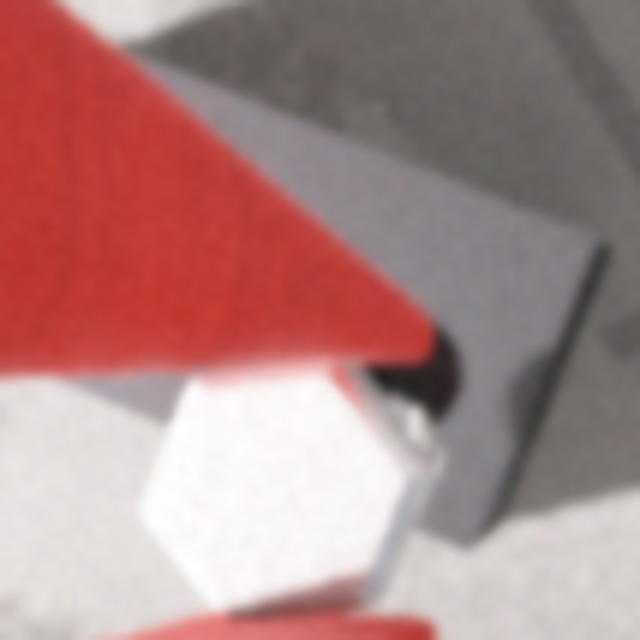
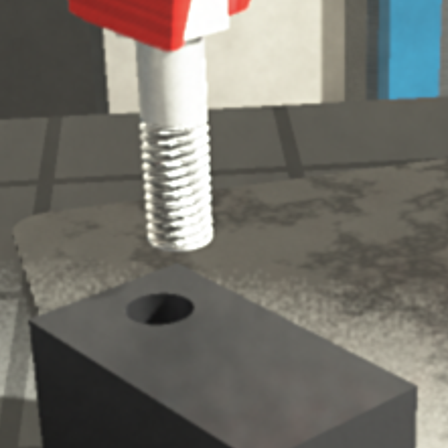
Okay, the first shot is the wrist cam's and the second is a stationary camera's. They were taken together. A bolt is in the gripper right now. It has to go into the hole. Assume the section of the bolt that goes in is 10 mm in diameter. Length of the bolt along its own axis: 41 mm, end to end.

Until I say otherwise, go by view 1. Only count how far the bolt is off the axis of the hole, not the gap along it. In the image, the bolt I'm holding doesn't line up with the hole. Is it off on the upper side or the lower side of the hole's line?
lower

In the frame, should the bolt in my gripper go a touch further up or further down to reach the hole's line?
up

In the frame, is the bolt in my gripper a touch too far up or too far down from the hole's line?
down
